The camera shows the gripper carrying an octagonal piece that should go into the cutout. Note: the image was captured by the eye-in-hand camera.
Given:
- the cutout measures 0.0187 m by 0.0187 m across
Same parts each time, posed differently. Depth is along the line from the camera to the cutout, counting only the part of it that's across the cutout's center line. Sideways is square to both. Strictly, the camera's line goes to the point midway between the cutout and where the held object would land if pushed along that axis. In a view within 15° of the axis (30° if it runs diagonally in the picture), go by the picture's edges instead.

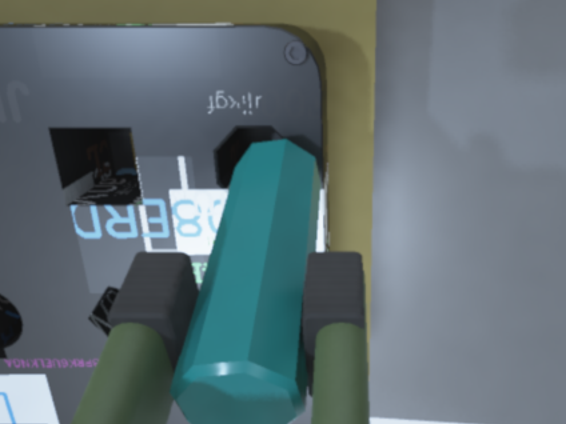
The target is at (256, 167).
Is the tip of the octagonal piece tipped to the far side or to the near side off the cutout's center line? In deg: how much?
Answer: 15° to the near side

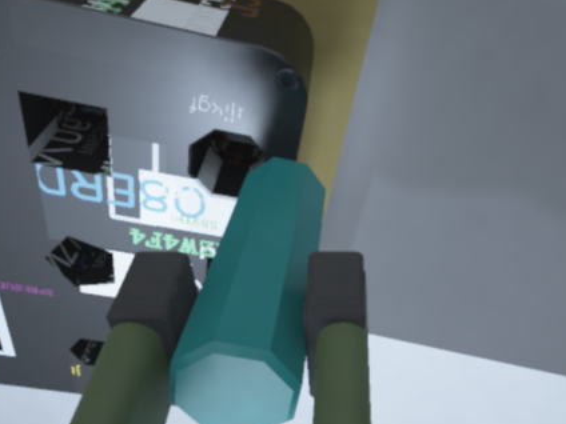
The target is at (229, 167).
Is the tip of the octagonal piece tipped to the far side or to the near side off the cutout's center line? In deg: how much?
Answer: 7° to the far side
